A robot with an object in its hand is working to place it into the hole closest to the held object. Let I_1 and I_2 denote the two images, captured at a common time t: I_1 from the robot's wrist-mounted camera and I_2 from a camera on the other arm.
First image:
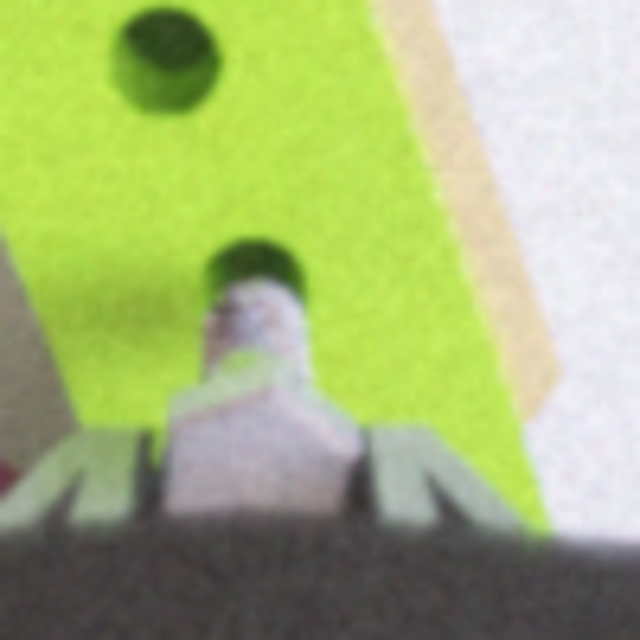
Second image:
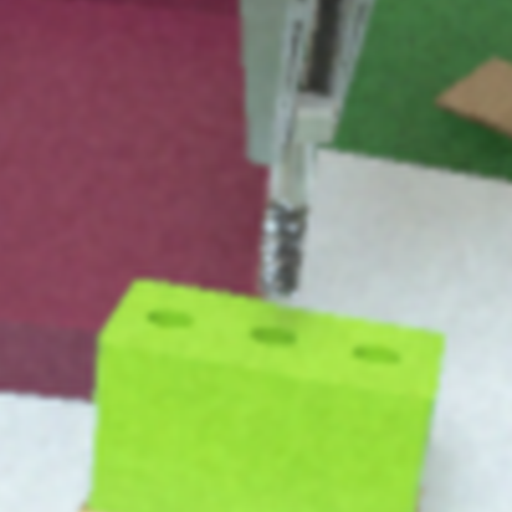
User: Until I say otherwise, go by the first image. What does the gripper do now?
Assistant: It's lined up and straight, so push it straight in.
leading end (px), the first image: [253, 329]
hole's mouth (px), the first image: [253, 290]
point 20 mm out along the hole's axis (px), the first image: [253, 367]
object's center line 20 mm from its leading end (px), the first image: [254, 415]
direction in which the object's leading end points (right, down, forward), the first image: [-0.01, -0.29, 0.96]
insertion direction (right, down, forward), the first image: [0.00, -0.29, 0.96]
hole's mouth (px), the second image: [273, 336]
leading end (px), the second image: [277, 289]
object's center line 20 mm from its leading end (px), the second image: [291, 183]
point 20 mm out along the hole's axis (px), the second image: [286, 234]
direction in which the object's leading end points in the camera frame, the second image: [-0.10, 0.84, 0.53]
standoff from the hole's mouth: 9.4 mm
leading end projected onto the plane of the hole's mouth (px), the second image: [271, 336]
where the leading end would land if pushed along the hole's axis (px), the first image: [253, 295]
